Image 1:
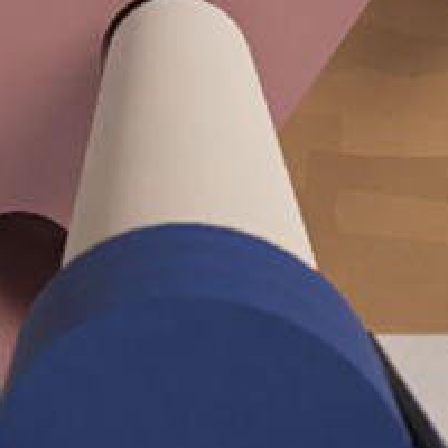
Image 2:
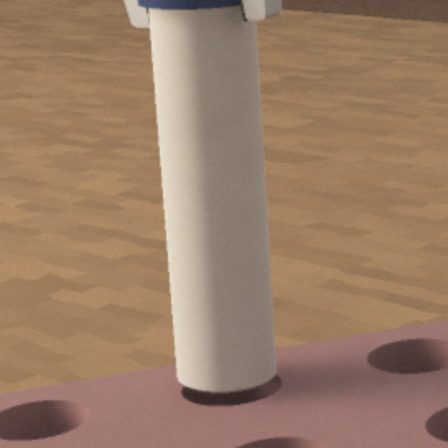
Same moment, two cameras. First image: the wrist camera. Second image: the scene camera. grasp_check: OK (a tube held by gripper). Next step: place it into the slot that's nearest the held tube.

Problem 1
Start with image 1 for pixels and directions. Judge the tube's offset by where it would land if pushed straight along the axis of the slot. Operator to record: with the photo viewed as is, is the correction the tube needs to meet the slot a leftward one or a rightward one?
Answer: Leftward

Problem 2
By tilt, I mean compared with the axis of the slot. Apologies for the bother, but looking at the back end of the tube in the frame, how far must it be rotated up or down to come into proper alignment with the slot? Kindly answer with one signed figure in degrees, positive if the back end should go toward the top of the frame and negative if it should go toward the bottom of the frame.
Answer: +2.1°
